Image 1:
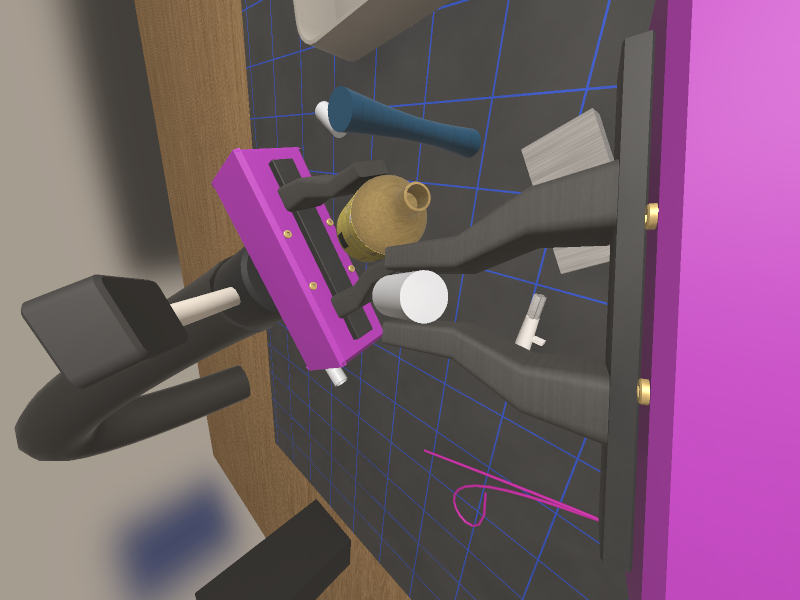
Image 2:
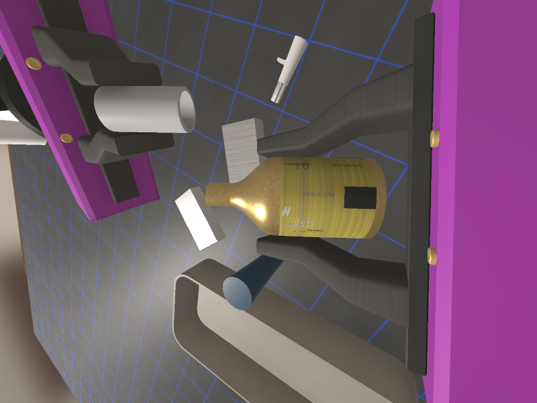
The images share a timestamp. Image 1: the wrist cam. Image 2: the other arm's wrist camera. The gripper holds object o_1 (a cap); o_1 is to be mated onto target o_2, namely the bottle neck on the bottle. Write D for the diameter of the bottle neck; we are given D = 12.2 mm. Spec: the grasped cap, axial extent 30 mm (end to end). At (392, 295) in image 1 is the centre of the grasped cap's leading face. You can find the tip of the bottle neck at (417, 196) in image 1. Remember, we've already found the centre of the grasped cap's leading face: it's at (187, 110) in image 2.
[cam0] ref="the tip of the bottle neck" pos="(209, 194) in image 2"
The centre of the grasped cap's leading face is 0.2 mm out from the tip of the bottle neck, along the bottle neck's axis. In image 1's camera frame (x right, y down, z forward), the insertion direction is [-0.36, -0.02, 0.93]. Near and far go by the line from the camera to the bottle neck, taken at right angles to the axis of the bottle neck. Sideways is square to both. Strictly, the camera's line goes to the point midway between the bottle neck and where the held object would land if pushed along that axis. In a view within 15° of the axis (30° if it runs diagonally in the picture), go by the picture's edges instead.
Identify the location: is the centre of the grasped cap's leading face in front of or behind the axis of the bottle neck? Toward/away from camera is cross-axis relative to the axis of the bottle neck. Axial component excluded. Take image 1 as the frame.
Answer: In front
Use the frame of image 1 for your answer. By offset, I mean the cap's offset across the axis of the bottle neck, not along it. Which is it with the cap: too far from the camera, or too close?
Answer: Too close to the camera, 25.5 mm.
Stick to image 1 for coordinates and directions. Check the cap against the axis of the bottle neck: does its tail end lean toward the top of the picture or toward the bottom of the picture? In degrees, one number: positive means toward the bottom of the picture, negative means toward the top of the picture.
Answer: 0
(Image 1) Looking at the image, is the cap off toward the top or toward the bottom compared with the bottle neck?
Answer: It's off toward the bottom of the image.
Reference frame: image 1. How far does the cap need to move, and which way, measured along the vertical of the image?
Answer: 33.9 mm toward the top
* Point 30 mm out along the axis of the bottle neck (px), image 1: (455, 170)
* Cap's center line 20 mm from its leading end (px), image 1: (411, 296)
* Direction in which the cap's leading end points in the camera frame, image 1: [-0.36, -0.02, 0.93]
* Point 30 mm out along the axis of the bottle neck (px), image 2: (153, 192)
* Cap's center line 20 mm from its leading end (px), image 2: (137, 109)
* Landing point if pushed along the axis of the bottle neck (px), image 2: (188, 110)
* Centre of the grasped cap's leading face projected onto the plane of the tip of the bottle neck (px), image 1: (391, 295)
